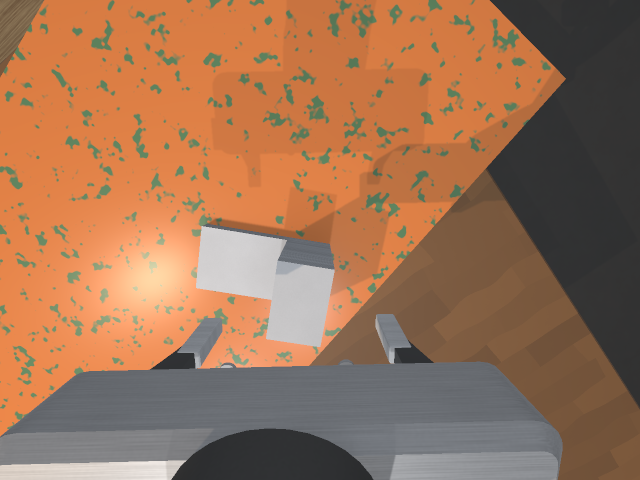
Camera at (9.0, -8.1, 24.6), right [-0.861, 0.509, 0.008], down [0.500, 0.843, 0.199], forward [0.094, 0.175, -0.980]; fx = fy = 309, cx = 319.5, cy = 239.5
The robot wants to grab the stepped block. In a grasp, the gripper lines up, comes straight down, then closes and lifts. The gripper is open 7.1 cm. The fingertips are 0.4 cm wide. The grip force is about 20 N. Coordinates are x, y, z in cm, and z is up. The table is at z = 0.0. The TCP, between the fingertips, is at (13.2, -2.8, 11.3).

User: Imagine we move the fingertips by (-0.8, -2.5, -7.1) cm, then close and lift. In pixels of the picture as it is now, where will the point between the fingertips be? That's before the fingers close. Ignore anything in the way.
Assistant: (295, 239)

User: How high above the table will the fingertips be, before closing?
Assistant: 4.2 cm

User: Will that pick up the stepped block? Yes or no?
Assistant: No

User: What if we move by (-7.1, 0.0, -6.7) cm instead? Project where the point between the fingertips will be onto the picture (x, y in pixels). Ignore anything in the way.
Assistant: (397, 224)

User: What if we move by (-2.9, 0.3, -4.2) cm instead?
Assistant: (348, 270)

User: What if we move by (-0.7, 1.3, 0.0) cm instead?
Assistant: (326, 338)

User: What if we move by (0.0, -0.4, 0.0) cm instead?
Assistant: (294, 316)

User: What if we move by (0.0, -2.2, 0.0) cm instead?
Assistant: (274, 284)

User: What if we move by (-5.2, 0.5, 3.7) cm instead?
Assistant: (435, 312)

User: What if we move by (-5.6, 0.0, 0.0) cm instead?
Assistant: (405, 263)
